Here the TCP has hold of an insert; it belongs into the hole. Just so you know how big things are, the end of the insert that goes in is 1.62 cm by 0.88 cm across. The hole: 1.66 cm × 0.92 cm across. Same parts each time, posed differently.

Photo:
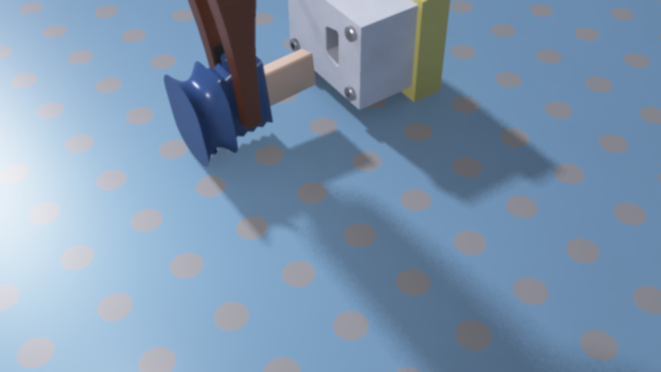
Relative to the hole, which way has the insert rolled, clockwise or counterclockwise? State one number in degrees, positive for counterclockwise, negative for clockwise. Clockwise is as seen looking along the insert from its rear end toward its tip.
2
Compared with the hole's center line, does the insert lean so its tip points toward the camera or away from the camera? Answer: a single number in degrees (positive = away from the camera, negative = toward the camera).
-2
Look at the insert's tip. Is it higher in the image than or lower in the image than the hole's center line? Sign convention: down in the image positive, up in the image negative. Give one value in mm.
4
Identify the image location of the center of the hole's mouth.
(331, 44)
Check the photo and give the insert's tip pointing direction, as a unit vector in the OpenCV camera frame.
[0.82, -0.44, 0.36]

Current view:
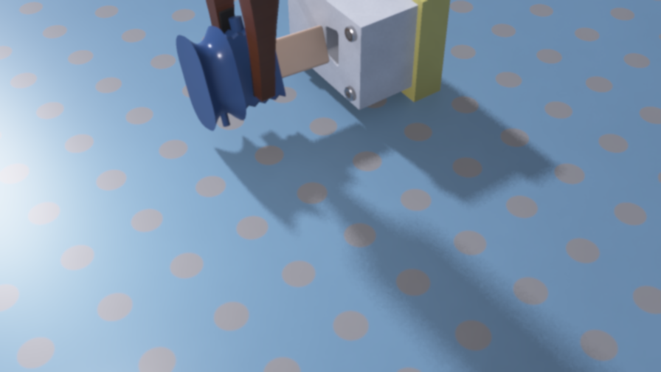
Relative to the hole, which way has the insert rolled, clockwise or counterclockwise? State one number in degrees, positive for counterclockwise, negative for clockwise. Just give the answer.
24
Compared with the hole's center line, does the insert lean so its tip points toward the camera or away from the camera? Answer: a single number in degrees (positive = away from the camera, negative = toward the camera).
-2
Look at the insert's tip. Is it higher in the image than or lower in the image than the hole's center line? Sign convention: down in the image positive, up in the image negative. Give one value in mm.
-2
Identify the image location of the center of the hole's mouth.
(331, 44)
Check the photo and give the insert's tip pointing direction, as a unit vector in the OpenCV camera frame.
[0.86, -0.35, 0.37]

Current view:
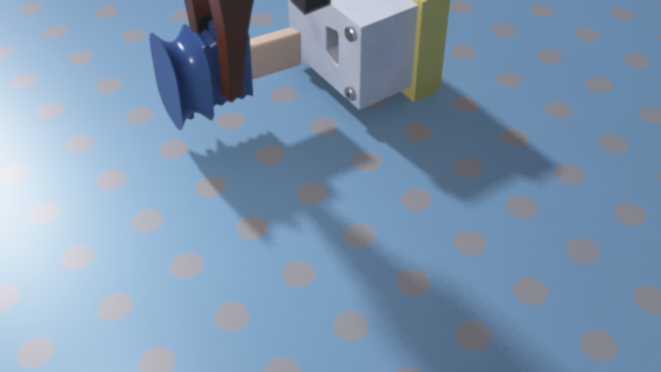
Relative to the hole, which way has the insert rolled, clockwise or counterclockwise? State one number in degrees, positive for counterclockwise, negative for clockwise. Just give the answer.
-1
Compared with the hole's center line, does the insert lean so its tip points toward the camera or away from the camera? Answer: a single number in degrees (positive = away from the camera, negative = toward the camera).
-3
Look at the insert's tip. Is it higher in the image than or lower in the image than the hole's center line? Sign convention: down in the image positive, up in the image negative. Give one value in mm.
-5
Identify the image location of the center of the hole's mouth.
(331, 44)
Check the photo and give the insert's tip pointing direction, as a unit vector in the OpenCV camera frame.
[0.87, -0.33, 0.36]

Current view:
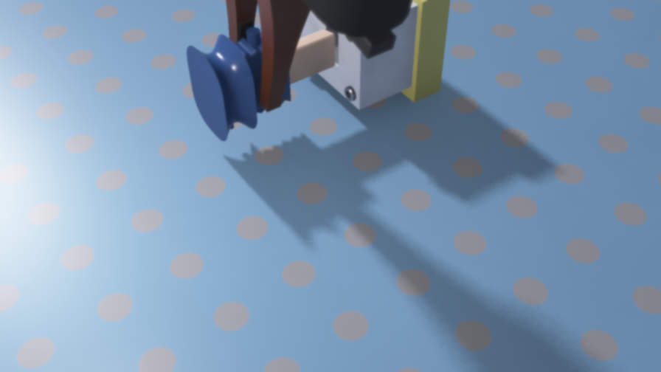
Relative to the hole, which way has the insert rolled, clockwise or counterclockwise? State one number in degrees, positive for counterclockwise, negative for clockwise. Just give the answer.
0
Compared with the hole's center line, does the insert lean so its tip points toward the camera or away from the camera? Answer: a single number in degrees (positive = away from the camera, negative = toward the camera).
0
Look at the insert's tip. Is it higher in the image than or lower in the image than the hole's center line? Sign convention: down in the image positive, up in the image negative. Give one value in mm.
0
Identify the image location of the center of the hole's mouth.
(331, 44)
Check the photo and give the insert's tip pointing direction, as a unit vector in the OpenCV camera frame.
[0.83, -0.40, 0.39]
